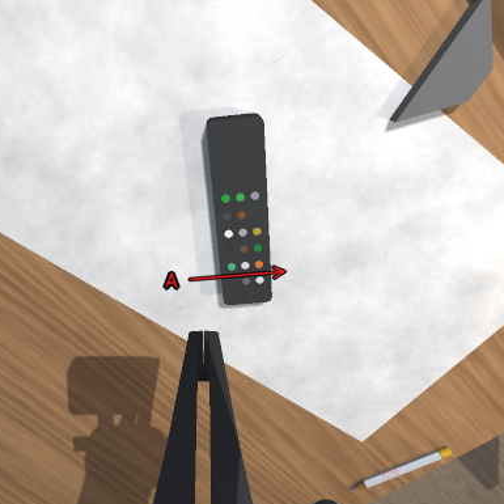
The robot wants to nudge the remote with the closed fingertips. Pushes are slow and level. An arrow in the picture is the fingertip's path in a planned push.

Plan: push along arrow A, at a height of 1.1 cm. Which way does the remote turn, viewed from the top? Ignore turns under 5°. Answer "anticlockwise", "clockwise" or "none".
anticlockwise
